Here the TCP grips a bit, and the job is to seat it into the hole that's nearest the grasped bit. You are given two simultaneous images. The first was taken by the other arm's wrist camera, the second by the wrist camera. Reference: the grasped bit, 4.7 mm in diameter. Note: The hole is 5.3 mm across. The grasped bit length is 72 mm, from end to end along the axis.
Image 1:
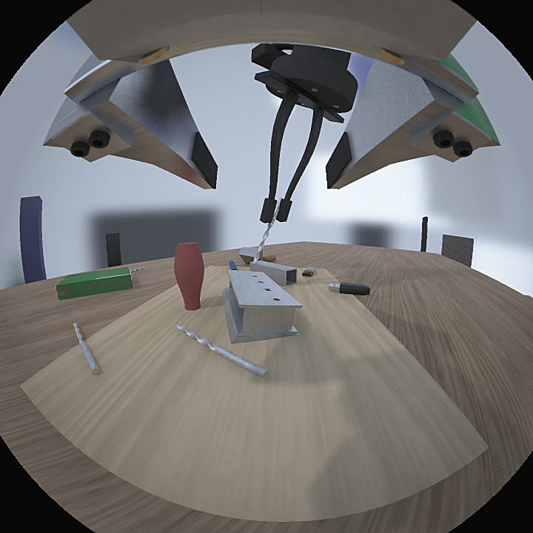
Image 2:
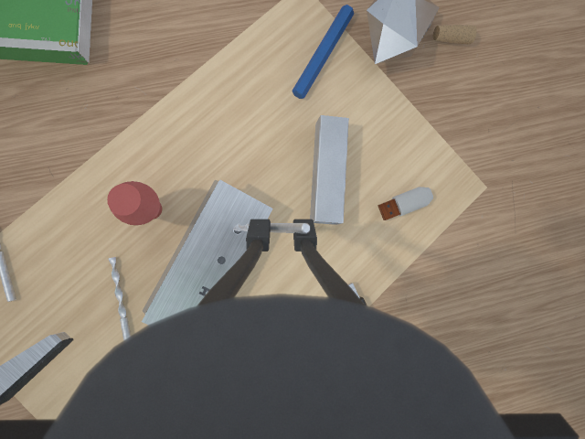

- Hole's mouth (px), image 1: (255, 276)
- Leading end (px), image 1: (253, 264)
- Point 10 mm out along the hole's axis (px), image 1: (256, 265)
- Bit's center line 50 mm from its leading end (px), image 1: (273, 217)
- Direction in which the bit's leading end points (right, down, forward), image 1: [-0.37, 0.92, -0.12]
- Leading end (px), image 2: (236, 227)
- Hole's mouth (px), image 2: (237, 229)
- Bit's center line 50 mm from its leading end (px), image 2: (279, 227)
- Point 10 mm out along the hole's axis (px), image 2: (239, 230)
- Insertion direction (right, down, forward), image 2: [-0.21, 0.01, 0.98]
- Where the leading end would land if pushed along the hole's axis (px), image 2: (235, 227)
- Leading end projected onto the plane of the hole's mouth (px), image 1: (252, 275)
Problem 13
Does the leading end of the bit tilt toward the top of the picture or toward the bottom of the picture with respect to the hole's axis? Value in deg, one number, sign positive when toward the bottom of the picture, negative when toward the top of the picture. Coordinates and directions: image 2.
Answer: 0.1
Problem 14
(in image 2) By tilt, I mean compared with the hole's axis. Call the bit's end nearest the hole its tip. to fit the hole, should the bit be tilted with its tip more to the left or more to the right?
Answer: right
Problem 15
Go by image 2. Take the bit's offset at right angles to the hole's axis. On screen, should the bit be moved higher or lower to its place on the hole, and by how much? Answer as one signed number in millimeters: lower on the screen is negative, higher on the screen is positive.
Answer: -1.8 mm
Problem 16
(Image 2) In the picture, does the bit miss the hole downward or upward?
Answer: It misses upward in the picture.
